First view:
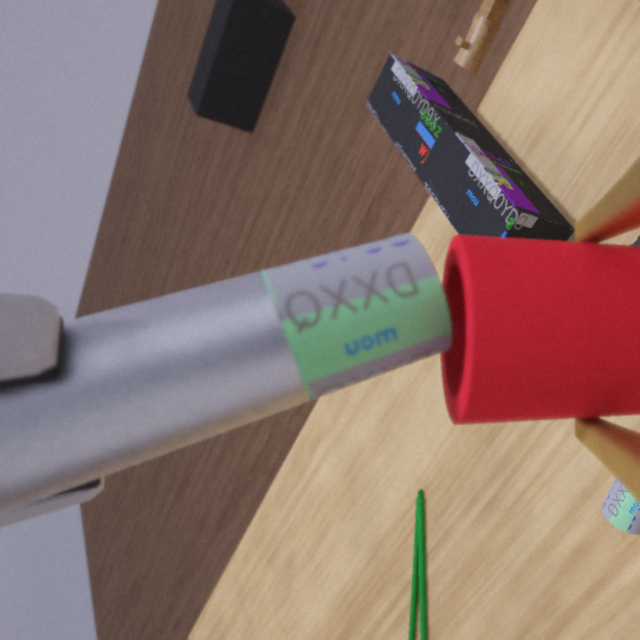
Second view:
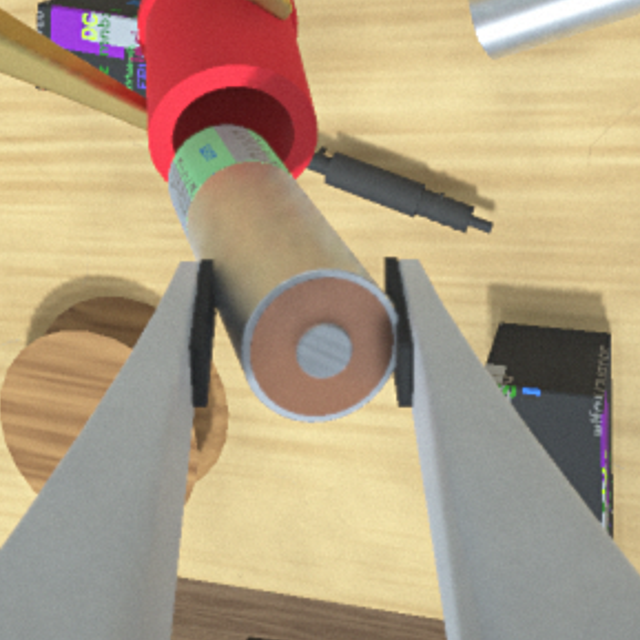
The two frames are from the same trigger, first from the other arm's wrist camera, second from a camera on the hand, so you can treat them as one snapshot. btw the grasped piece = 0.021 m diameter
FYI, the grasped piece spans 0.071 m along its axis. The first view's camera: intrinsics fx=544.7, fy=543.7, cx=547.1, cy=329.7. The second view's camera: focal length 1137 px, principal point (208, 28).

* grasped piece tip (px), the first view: (427, 292)
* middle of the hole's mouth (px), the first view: (453, 329)
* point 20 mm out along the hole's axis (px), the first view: (326, 329)
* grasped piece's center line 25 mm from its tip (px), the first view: (273, 340)
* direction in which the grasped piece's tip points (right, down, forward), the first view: [0.85, -0.32, 0.42]
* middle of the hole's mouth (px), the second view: (233, 137)
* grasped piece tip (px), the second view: (223, 179)
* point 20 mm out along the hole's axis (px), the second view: (242, 205)
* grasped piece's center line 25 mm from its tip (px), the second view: (250, 225)
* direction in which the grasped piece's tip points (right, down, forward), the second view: [-0.17, -0.18, 0.97]
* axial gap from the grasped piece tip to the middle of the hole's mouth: 4.1 mm
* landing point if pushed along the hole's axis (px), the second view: (221, 165)
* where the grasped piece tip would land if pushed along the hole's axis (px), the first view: (451, 293)

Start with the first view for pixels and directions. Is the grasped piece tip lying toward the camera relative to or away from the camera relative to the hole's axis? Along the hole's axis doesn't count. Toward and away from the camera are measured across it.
away

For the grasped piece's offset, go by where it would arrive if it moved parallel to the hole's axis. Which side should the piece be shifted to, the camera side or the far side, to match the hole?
The camera side, 2.5 mm.

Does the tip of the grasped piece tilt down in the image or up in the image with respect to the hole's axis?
up

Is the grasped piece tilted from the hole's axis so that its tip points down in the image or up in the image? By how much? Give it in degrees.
19° up

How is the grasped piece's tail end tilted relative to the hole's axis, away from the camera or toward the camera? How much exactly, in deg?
8° toward

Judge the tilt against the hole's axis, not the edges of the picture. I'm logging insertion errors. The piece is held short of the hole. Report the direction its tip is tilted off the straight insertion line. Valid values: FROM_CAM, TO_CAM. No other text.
FROM_CAM

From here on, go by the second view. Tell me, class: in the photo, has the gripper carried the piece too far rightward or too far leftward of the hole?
It has carried it too far leftward.

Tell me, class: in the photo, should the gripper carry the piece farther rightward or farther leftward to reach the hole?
It should carry it farther rightward.

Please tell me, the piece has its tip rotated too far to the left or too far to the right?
Too far to the left.

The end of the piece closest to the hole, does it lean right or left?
It leans left.
